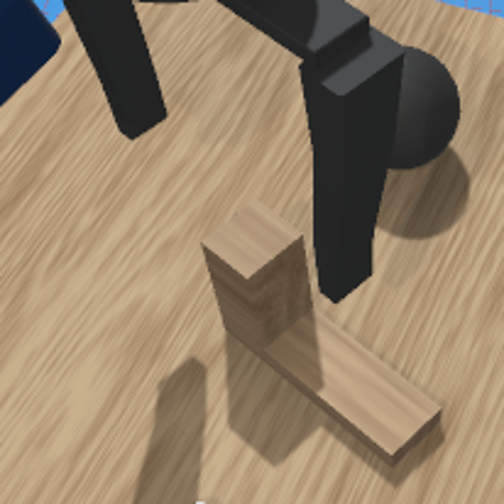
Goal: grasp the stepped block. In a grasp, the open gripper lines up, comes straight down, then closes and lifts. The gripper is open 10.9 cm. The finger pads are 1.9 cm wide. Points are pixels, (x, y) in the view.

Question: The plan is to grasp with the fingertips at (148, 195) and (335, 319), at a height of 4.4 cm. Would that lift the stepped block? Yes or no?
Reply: Yes
